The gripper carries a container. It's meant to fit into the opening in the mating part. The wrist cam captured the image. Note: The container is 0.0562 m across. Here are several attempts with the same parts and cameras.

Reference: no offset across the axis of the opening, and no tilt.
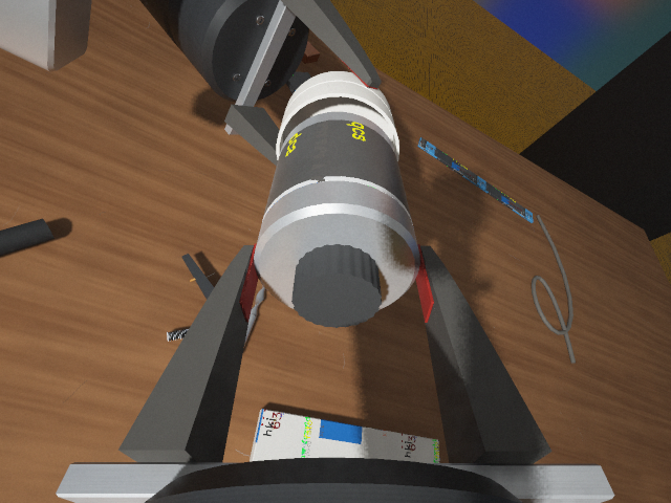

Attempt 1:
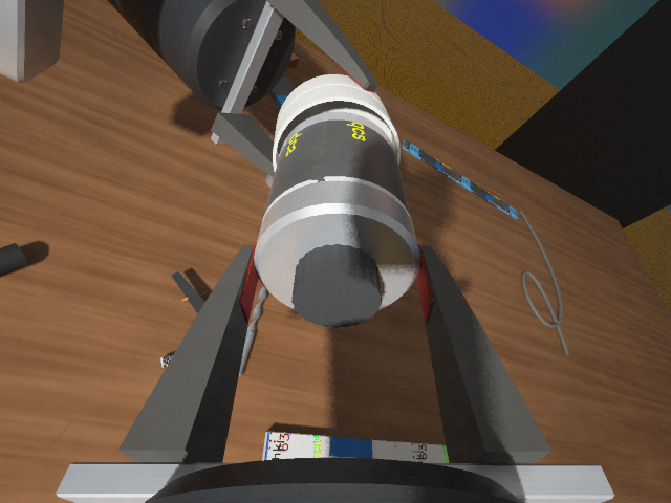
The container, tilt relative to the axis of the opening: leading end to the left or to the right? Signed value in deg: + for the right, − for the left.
5
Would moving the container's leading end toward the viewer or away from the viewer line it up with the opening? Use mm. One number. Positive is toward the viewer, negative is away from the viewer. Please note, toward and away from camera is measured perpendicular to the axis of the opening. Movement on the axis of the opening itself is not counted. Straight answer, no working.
1
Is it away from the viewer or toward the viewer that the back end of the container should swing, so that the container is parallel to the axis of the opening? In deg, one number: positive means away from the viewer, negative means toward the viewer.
0
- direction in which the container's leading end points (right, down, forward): [0.00, -0.70, 0.71]

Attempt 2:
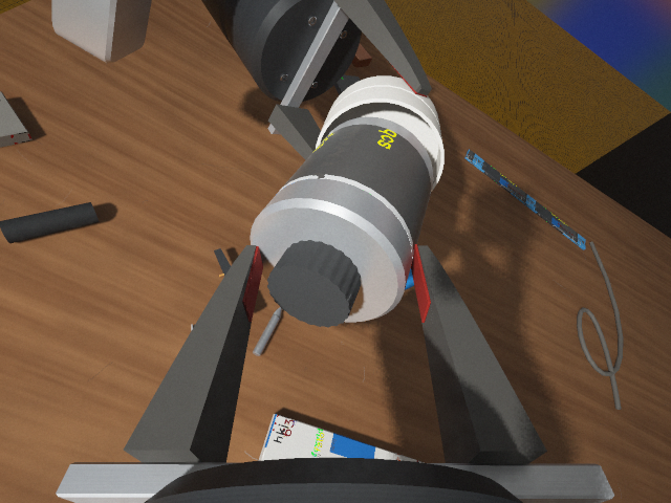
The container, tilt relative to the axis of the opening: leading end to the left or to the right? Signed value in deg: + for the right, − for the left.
11
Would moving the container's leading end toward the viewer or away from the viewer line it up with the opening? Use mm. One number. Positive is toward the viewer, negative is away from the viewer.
3
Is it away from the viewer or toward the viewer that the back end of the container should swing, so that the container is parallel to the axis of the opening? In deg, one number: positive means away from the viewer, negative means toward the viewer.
0
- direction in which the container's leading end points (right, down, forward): [0.33, -0.64, 0.69]

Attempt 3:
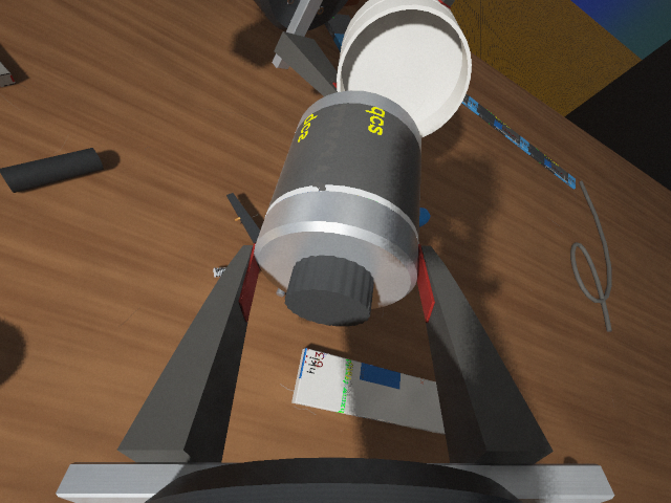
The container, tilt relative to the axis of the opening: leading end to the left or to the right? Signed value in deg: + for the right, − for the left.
6
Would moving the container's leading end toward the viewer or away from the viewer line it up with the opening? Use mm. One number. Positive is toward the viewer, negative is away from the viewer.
13
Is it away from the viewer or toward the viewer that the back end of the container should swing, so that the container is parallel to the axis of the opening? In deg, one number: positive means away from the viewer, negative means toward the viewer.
-7
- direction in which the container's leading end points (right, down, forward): [0.16, -0.83, 0.54]

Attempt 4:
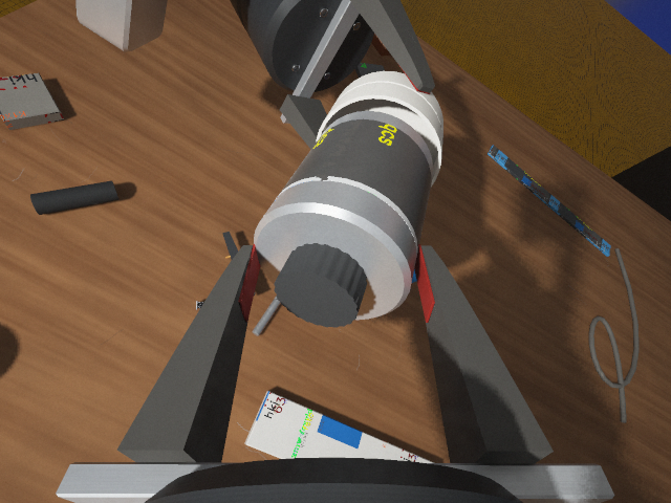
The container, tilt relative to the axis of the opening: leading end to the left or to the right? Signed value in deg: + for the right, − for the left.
3
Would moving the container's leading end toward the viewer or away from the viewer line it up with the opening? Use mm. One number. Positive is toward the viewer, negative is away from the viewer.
0
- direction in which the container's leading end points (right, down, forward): [0.30, -0.69, 0.66]

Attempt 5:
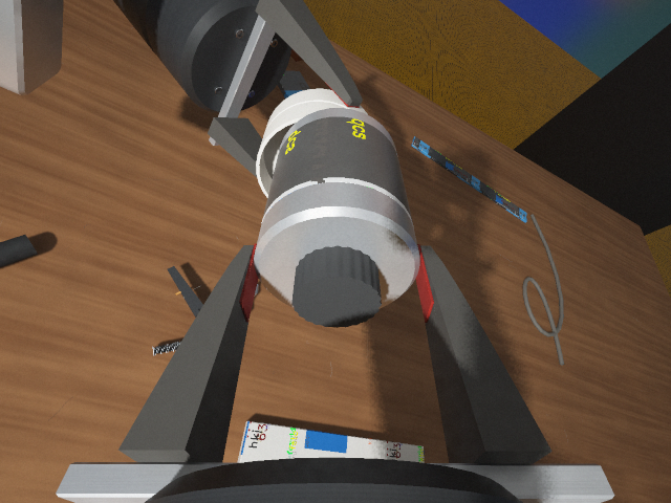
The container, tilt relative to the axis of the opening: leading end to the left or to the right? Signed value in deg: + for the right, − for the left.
0
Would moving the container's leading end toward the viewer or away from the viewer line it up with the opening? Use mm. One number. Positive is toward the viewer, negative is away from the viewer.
-9
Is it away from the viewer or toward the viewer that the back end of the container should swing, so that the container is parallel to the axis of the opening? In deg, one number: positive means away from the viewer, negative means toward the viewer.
0
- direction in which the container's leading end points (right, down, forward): [0.00, -0.73, 0.69]

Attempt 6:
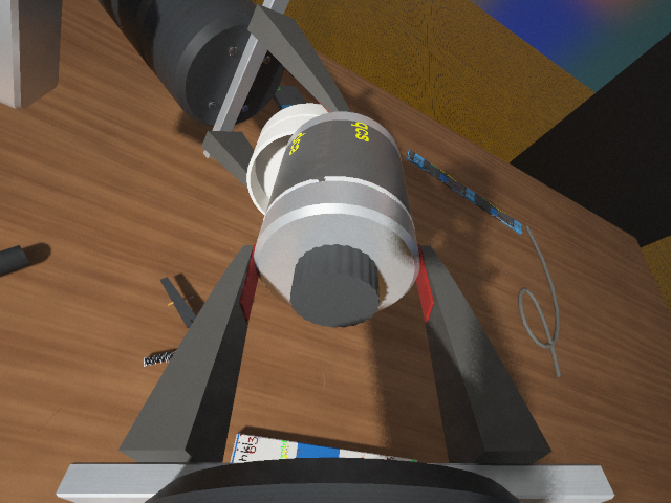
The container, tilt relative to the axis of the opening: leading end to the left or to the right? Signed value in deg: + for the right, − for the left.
2
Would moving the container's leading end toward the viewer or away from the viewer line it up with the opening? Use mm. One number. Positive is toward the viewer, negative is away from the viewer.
-13
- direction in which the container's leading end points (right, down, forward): [0.04, -0.70, 0.71]
